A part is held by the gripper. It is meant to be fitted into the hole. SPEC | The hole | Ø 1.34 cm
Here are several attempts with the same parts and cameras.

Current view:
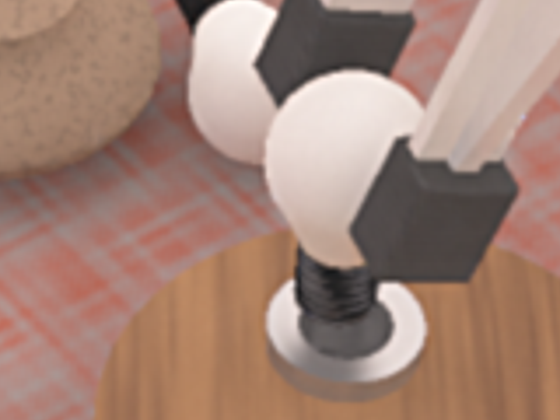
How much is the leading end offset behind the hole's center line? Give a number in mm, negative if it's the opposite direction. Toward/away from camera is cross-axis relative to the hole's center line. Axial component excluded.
-1.1

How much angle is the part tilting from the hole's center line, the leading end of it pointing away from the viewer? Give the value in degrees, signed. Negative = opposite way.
0
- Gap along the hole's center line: 6.2 mm

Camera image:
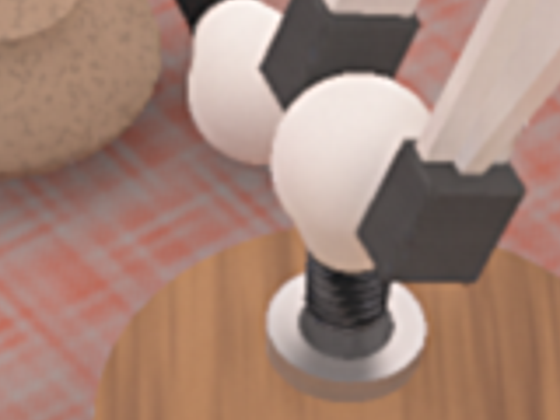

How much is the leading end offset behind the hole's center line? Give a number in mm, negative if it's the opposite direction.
-0.6

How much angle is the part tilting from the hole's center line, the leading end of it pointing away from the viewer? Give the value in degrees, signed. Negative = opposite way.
-3
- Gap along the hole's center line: 4.2 mm

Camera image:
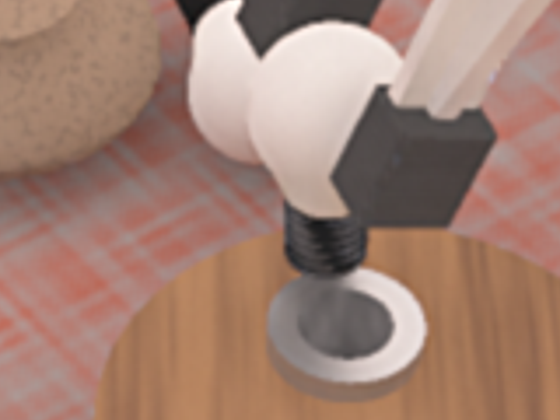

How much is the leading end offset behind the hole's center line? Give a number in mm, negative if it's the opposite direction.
9.1

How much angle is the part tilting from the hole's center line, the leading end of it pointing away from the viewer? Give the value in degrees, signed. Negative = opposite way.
-2
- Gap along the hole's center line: 4.0 mm

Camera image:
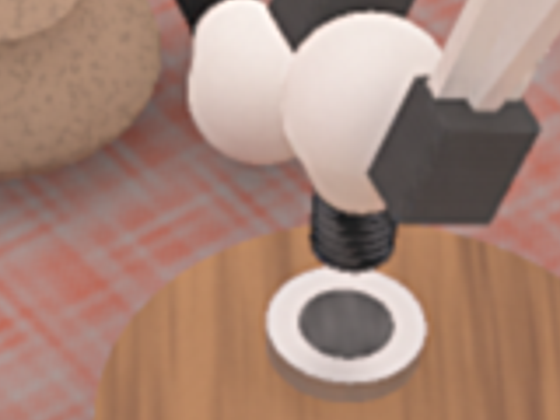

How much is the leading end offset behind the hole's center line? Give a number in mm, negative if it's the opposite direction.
-0.2

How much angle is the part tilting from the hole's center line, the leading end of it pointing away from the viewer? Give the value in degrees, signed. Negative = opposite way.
0
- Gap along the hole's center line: 15.5 mm

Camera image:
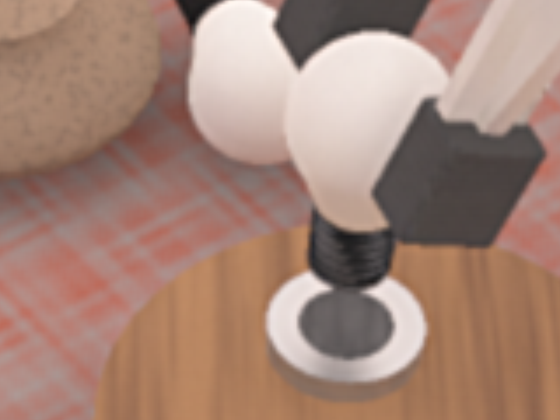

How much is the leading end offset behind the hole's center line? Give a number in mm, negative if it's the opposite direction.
-0.3

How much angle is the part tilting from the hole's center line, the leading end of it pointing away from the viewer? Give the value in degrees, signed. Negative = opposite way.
0
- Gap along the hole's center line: 12.2 mm

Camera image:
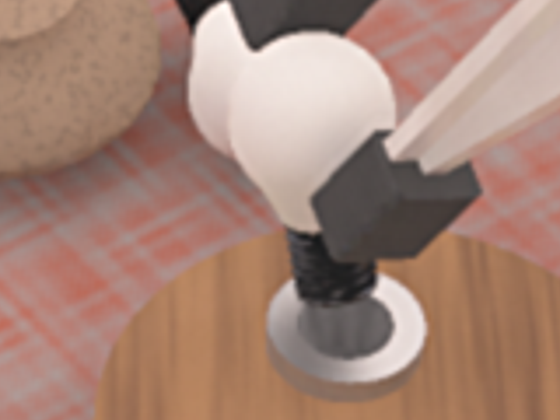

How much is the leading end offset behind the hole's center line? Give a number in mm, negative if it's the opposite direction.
3.4

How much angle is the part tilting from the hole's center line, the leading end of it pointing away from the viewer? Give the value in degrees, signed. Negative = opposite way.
-17
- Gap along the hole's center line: 3.2 mm

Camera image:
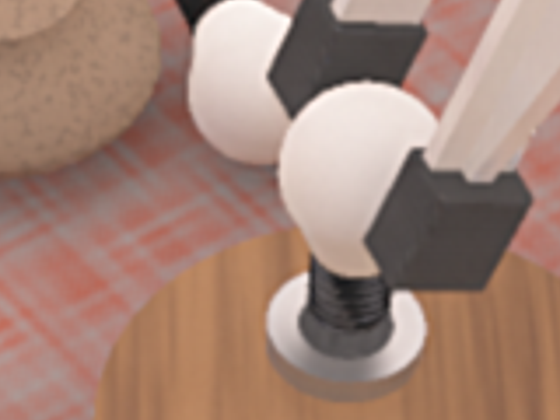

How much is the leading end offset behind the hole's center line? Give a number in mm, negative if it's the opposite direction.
0.0

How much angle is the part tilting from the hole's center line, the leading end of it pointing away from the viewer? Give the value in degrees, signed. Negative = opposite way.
0
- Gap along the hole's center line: 3.5 mm

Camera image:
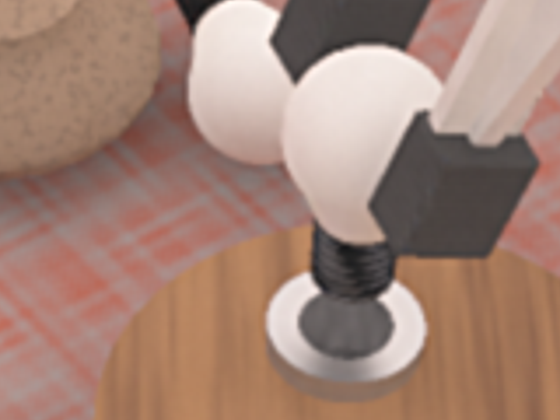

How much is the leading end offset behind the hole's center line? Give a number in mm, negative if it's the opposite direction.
0.0

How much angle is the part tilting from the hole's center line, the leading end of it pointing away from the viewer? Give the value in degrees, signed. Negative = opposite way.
0
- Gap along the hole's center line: 9.8 mm
